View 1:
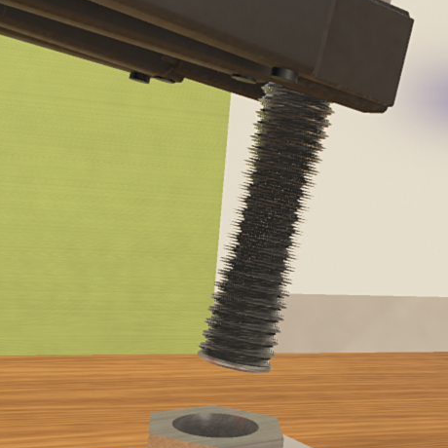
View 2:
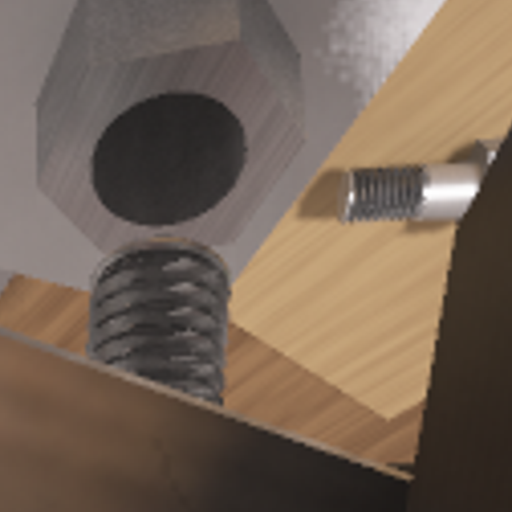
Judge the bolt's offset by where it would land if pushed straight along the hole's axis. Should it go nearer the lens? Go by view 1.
Yes
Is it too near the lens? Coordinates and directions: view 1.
No
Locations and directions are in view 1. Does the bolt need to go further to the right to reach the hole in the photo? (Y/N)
N
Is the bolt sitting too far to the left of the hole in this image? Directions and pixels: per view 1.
No
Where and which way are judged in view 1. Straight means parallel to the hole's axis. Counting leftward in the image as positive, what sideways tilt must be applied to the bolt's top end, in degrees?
9°
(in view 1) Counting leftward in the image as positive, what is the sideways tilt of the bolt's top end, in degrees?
-9°
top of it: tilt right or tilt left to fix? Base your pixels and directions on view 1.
left
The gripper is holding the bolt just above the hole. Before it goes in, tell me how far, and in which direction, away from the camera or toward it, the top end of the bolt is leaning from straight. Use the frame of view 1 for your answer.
4 degrees, away from the camera
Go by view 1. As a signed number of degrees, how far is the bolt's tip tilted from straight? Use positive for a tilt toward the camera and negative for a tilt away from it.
+4°
